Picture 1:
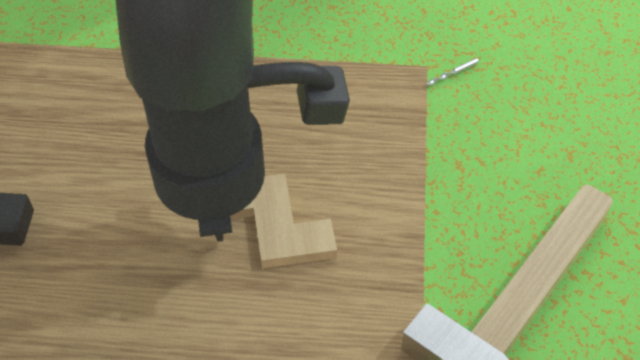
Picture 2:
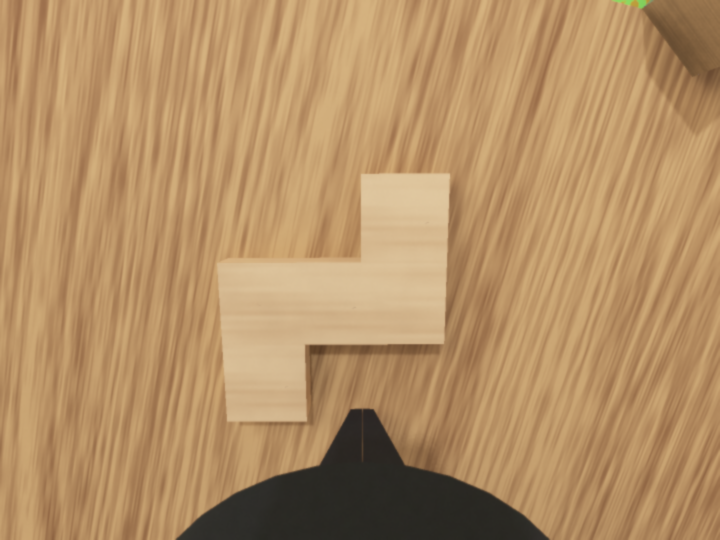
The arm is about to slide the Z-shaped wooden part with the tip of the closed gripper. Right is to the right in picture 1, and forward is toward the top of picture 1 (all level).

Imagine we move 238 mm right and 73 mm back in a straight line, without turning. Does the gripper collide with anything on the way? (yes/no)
yes
